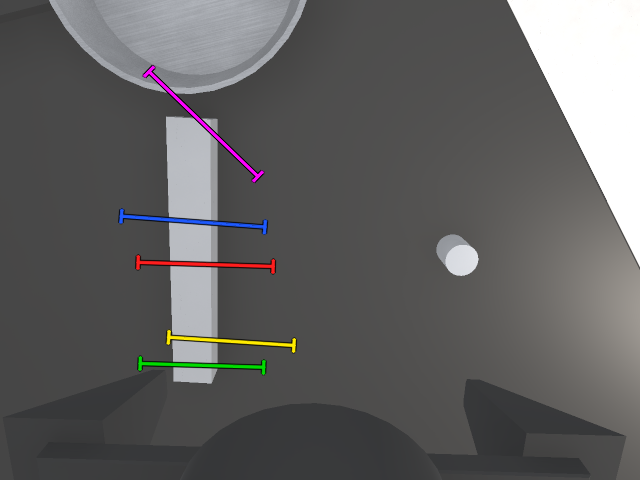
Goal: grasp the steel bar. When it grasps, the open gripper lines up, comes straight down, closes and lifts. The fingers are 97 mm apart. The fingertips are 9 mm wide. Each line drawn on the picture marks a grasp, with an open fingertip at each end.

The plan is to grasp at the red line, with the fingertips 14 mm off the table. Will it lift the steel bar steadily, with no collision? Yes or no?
Yes
